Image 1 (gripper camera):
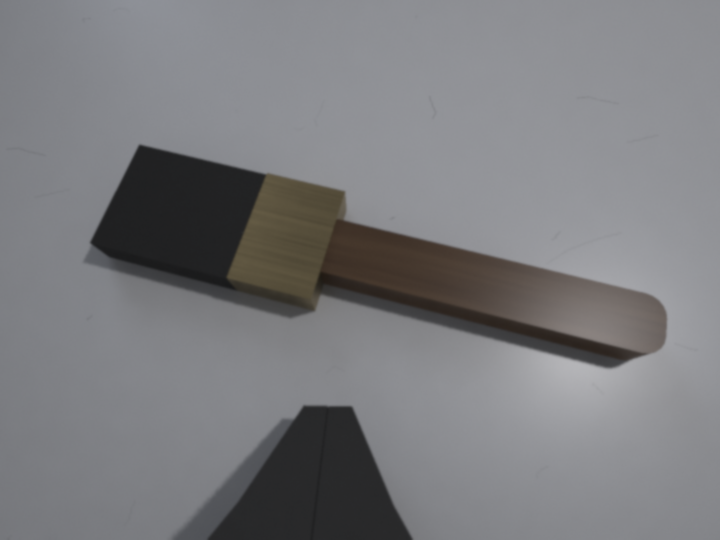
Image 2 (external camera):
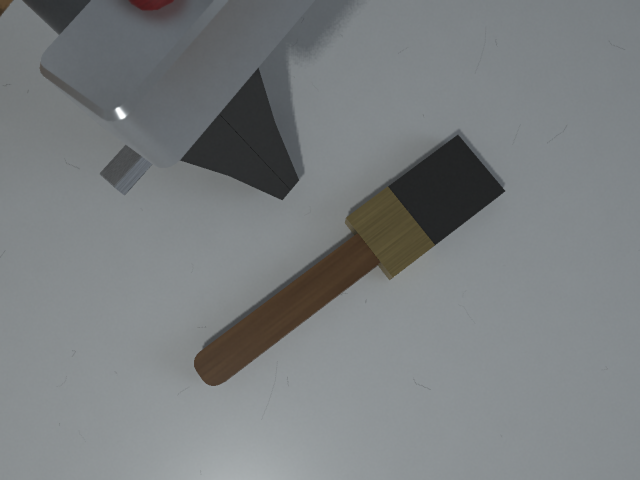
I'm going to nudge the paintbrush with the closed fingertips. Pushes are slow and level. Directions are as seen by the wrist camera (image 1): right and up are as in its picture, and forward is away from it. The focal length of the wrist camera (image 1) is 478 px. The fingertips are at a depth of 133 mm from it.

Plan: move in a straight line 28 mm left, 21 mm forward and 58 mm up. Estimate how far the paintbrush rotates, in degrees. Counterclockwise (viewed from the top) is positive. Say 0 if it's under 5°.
-15

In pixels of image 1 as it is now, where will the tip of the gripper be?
(246, 227)

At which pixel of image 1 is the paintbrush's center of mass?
(334, 252)

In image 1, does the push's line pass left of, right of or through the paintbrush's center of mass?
Left of it

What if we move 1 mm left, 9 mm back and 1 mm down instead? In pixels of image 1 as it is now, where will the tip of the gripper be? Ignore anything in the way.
(322, 442)

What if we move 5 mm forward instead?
(330, 421)
